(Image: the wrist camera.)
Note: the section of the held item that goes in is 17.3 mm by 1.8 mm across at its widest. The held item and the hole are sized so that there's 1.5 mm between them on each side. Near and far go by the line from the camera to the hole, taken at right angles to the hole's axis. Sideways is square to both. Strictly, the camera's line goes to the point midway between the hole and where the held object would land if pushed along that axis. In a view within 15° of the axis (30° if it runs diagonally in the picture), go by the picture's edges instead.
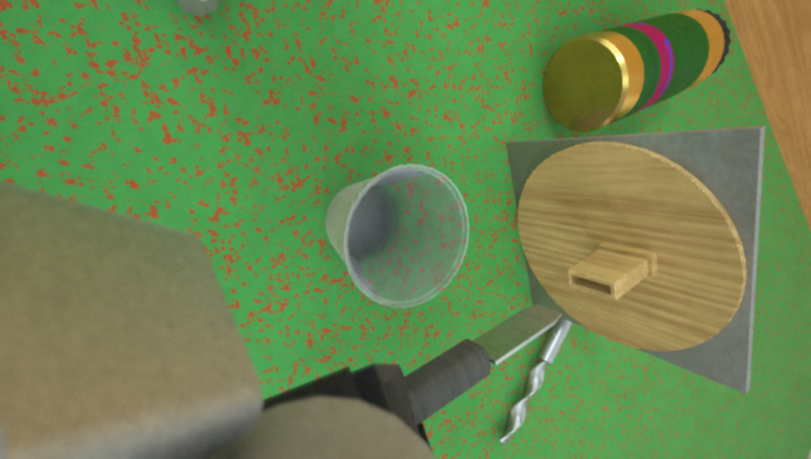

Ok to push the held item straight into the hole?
Not yet. Tilt the held item's rear end 3.1° away from the viewer, pivoting on its tip. Move the held item 1.7 mm toward the bottom of the picture and 1.7 mm toward the viewer. Then guide it straight in.
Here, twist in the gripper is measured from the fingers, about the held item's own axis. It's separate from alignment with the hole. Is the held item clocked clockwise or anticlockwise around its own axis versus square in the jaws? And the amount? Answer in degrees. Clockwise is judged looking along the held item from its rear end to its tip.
clockwise, 17.4°
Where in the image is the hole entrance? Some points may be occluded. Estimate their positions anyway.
(590, 284)
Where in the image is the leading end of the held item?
(549, 309)
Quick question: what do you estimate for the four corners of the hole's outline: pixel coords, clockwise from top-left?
(571, 274), (610, 286), (611, 295), (572, 283)
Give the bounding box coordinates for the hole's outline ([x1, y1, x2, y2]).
[571, 274, 611, 295]
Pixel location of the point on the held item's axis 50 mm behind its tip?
(468, 362)
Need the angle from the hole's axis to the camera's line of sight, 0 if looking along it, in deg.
46.1°
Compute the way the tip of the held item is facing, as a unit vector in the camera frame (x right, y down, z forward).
[0.83, -0.33, 0.46]
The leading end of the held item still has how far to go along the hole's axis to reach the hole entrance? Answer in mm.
27.7 mm
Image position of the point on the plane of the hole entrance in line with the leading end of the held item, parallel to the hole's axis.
(585, 283)
